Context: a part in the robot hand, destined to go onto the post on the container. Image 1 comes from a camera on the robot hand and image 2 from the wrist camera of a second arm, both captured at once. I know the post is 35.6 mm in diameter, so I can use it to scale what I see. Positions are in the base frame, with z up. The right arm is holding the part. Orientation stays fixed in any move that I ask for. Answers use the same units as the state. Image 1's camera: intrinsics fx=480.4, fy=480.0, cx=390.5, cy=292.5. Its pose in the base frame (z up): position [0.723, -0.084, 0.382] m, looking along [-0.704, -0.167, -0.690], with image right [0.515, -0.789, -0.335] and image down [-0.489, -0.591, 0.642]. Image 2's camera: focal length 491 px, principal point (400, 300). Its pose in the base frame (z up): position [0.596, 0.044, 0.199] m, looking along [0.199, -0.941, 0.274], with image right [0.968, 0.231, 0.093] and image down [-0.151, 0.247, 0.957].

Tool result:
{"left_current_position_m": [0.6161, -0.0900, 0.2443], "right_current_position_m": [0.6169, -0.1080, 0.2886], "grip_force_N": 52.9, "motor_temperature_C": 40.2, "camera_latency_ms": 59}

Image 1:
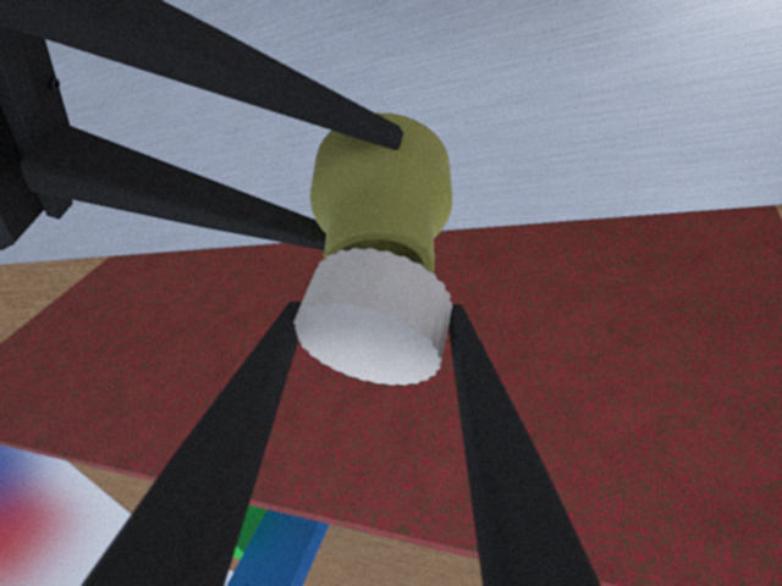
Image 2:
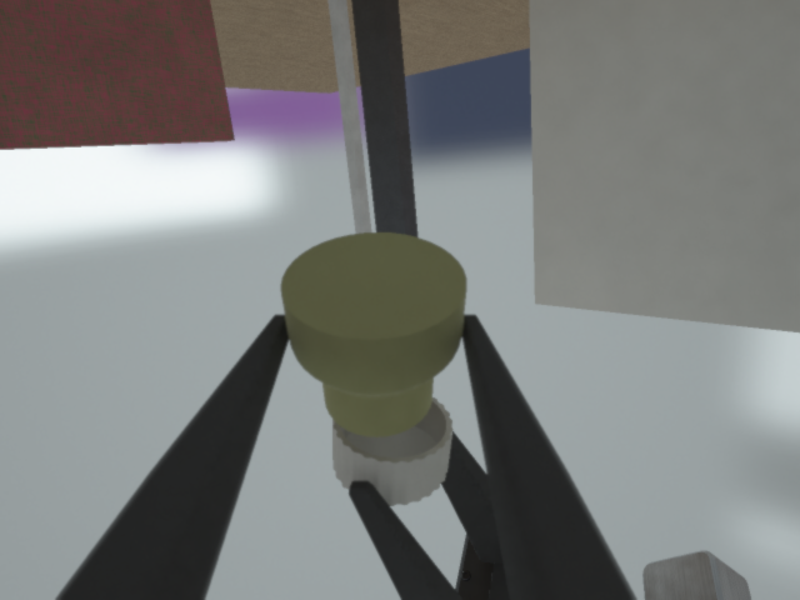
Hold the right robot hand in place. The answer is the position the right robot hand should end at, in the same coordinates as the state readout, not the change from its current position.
[0.6169, -0.1080, 0.2886]
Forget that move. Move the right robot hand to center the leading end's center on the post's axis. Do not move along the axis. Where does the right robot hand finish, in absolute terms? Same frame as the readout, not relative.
[0.6124, -0.1089, 0.2883]
